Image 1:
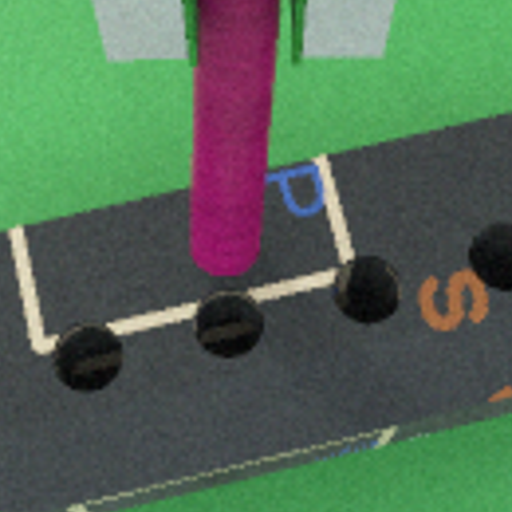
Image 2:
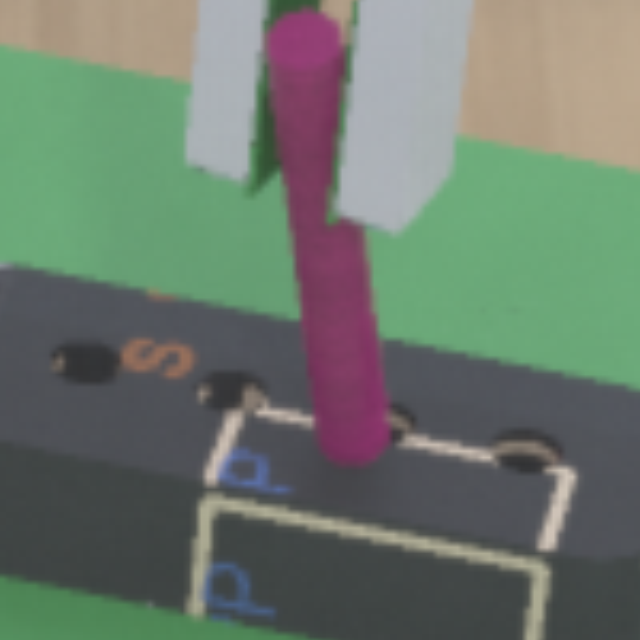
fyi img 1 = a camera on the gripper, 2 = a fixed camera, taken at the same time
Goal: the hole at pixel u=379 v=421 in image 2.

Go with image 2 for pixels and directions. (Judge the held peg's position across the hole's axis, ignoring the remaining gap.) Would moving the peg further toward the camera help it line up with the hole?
No
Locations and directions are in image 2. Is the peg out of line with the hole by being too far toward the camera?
Yes
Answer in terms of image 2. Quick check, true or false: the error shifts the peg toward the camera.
True
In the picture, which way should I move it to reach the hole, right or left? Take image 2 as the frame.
right
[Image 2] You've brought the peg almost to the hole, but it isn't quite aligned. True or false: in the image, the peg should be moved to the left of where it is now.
False
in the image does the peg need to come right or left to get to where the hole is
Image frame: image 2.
right
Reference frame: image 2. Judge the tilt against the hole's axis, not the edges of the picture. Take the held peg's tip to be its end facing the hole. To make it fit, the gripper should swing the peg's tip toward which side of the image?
Left
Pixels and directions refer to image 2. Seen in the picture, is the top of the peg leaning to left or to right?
left
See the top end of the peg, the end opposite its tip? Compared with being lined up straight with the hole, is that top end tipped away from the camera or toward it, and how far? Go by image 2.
Toward the camera, 15.5 degrees.
